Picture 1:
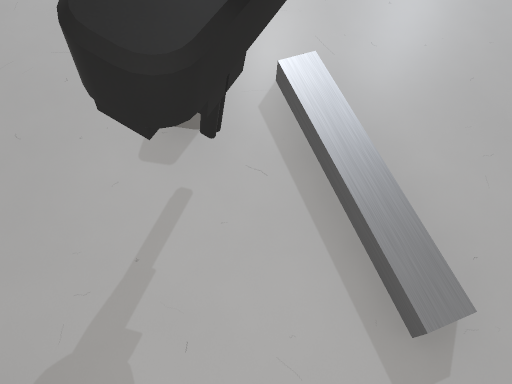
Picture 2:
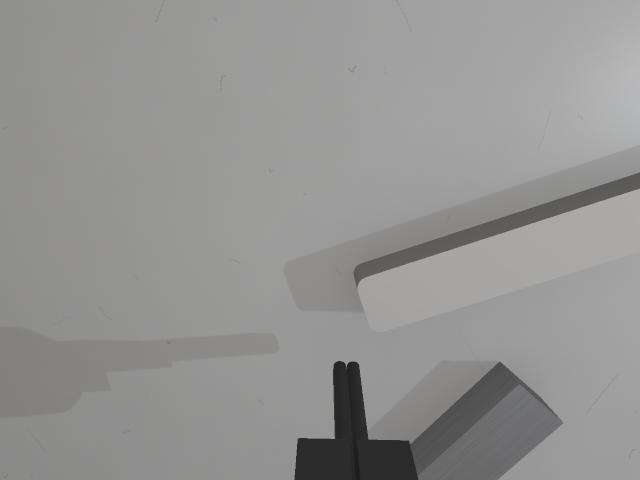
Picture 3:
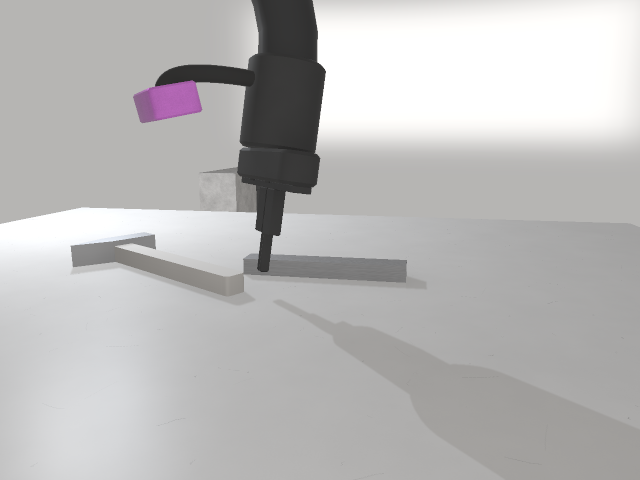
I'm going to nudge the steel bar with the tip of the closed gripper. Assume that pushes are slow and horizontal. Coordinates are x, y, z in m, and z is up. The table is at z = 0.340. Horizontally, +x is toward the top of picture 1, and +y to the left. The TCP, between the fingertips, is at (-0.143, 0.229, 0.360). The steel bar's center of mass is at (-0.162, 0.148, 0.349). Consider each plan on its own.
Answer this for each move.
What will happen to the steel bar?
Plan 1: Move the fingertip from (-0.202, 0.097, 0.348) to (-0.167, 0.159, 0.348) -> It slides, and turns clockwise by about 20° (seen from above).
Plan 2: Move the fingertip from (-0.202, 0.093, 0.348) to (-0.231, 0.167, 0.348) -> It slides, and turns clockwise by about 30° (seen from above).
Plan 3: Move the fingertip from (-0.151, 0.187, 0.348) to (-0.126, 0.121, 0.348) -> It slides, and turns clockwise by about 35° (seen from above).
